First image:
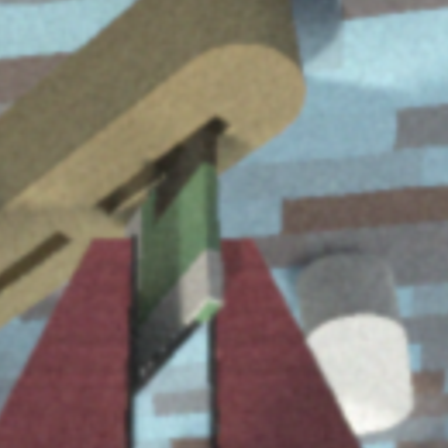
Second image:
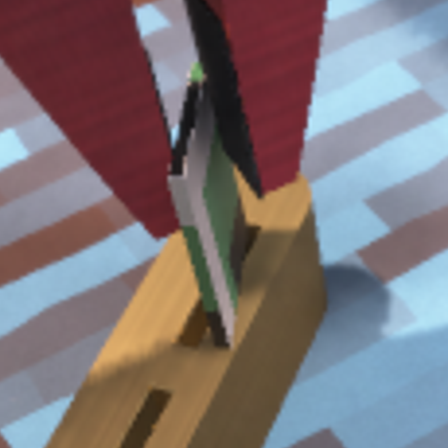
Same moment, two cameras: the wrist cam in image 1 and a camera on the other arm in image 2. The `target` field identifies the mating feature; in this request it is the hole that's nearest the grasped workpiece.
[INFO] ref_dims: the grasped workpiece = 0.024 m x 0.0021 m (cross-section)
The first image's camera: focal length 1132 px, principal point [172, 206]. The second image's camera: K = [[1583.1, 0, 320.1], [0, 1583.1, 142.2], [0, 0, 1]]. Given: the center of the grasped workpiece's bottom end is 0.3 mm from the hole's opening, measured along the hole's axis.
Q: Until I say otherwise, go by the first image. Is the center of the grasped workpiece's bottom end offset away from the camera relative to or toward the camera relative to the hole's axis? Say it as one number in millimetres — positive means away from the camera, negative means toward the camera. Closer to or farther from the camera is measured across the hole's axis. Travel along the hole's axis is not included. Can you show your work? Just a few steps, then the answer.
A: The first image: leading end at [167, 181], hole at [160, 168]
The second image: leading end at [233, 287], hole at [220, 281]
Let g be the gap along the axis, d the offset away from the first image's camera, and s the offset to the right in the first image
s ≈ 0.9 mm
In the first image it looks 2.0 mm out along the axis: 0.7 g + 0.71 d = 2.0
In the second image it looks -1.3 mm out along the axis: 0.71 g - 0.68 d + 0.19 s = -1.3
Solving: g = 0.3 mm, d = 2.5 mm
=> 2.5
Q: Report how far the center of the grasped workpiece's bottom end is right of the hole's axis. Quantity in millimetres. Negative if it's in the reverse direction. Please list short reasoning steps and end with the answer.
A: Leading end at [167, 181], hole at [160, 168]
Gap along the axis ≈ 0.3 mm
Pushed straight in, it lands at [167, 180]
Its miss has a component of 6.3 px right
Scale that way ≈ 6.84 px/mm
Offset = 6.3 / 6.84 = 0.9 mm
=> 0.9
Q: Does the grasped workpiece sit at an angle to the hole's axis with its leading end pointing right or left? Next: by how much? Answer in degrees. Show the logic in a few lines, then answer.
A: Leading end at [167, 181]
30 mm back along its center line: [167, 342]
If it were straight, that would be at [174, 347]
The difference has a component of 7.2 px left
At about 7.8 px/mm, that's 7.2 / 7.8 = 0.9 mm
Its rear end leans asin(0.9 / 30) = 2° that way, so its leading end points right
=> Right, 2 deg
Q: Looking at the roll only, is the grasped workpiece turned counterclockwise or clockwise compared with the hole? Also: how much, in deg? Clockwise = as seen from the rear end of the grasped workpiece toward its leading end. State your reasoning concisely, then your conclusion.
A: Across its leading end, its midline runs from [161, 179] to [173, 184]
Matched to the hole, that would run from [162, 177] to [172, 185]
So it's rolled about 16° counterclockwise
=> Counterclockwise, 16 deg
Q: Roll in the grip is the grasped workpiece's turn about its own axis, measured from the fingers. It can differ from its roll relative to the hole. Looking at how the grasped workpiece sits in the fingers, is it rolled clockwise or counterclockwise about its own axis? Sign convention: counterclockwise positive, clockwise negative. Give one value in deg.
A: -29
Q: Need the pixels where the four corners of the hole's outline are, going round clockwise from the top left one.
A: [94, 205], [216, 115], [232, 127], [109, 215]
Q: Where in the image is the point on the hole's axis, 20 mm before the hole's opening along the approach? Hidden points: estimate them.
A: [164, 273]
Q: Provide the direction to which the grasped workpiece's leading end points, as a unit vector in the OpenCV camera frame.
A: [0.00, -0.70, 0.71]
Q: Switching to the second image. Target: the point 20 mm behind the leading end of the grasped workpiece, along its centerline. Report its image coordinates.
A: [205, 184]
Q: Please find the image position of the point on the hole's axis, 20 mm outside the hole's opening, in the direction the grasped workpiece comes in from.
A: [198, 179]
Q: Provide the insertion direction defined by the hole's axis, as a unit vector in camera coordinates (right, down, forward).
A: [0.11, 0.75, 0.65]
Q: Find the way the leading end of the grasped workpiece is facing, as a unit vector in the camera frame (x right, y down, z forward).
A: [0.15, 0.76, 0.64]
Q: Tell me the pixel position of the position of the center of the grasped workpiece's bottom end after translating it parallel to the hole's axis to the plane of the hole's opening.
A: [233, 289]
